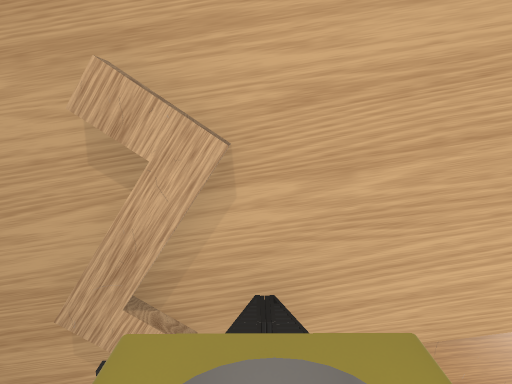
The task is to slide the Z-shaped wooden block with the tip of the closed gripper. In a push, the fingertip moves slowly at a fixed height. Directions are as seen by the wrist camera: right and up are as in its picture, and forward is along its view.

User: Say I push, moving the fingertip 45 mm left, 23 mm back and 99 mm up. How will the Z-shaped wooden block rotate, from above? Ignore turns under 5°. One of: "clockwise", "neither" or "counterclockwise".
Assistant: counterclockwise

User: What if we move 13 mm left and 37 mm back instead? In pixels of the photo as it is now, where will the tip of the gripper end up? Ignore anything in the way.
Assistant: (234, 341)
